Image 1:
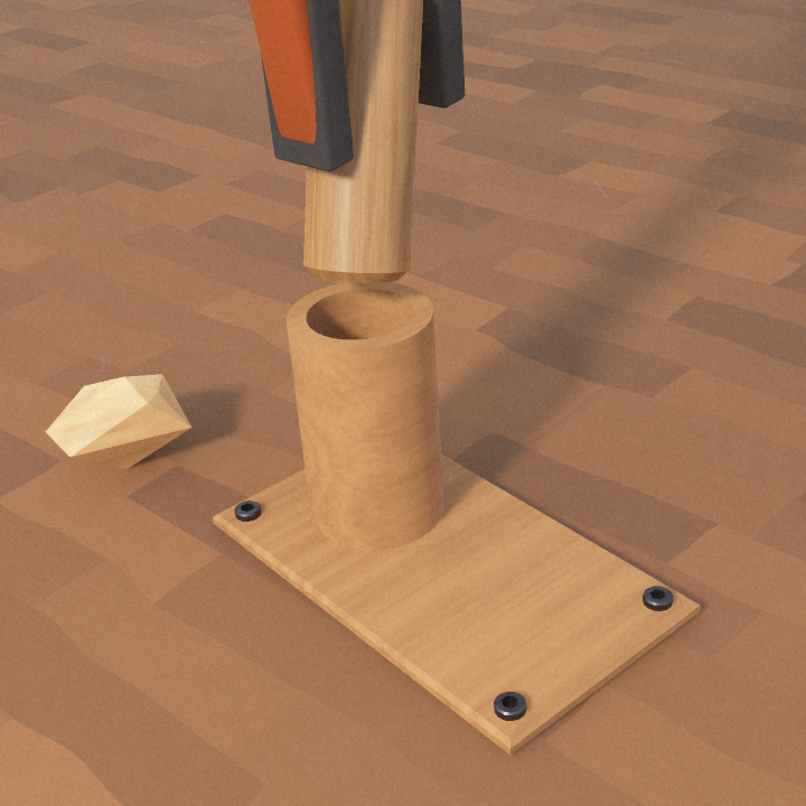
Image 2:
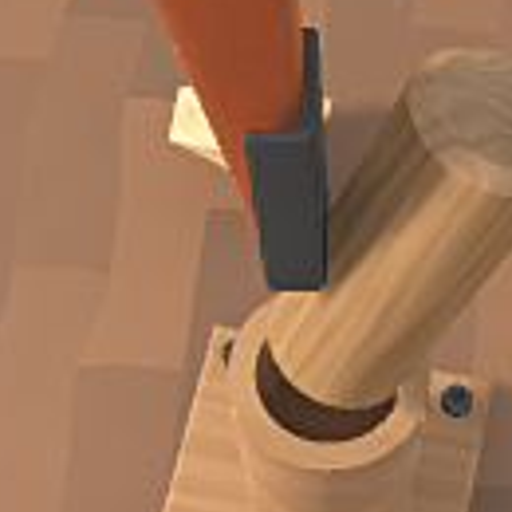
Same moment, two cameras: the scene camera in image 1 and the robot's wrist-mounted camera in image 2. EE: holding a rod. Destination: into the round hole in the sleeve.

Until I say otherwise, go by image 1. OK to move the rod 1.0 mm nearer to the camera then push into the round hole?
Not yet. Swing the rod's upper end 7° to the left and 19° nearer to the camera, pivoting on its tip. Then make that move, and guide it straight in.
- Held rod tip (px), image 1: [356, 277]
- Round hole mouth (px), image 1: [359, 313]
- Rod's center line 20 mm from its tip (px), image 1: [360, 167]
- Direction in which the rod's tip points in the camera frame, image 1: [-0.05, 0.97, 0.22]
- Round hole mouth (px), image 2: [329, 373]
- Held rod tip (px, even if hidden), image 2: [334, 348]
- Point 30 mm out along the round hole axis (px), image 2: [329, 275]
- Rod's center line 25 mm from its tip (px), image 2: [405, 247]
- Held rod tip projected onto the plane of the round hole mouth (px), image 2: [334, 368]
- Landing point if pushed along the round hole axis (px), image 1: [359, 311]
